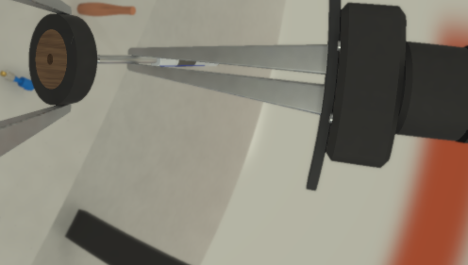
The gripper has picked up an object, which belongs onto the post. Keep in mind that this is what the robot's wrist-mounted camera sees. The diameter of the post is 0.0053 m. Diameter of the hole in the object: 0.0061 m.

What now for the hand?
It's lined up and straight, so push it straight on.
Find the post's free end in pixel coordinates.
[96, 59]
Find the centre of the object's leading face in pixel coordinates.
[70, 59]
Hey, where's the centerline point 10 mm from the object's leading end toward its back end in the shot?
[55, 59]
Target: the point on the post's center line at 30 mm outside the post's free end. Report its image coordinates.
[52, 59]
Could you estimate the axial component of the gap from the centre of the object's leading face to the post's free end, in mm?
18.5
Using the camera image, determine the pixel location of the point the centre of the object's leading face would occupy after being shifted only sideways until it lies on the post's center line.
[70, 59]
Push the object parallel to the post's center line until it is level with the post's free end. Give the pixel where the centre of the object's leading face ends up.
[96, 59]
